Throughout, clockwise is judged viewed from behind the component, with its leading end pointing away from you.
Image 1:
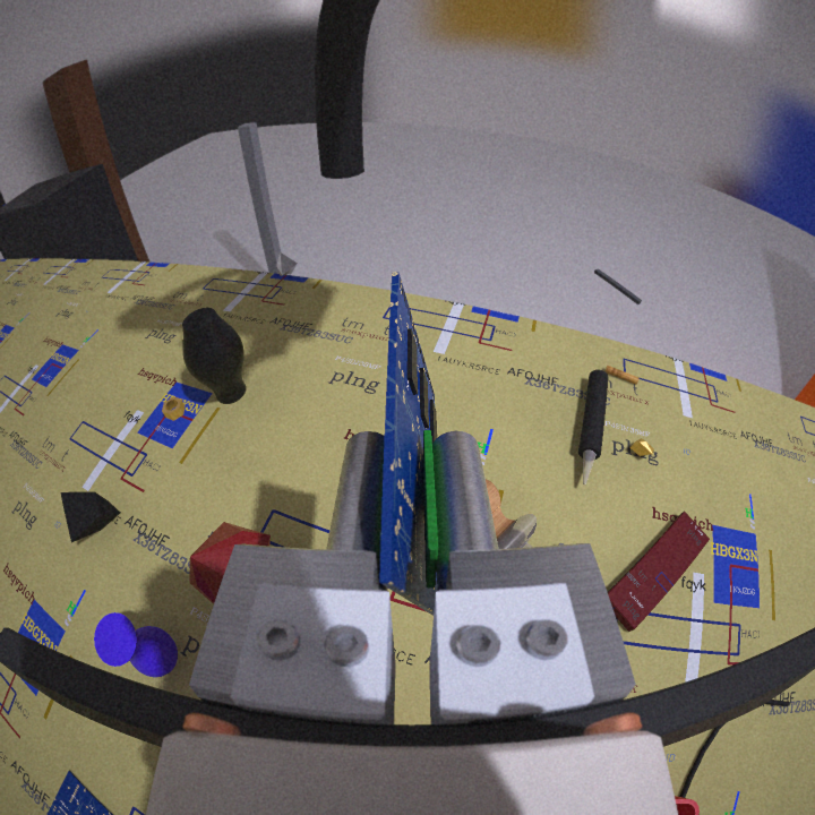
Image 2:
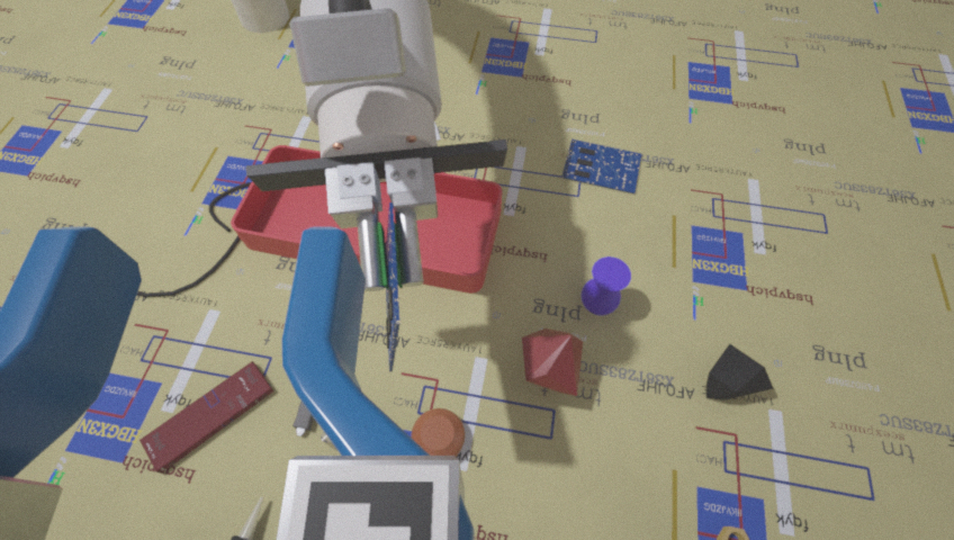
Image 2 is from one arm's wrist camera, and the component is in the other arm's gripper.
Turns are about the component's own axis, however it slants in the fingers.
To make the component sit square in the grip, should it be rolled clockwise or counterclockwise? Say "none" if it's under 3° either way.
clockwise
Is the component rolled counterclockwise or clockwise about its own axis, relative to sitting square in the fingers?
counterclockwise
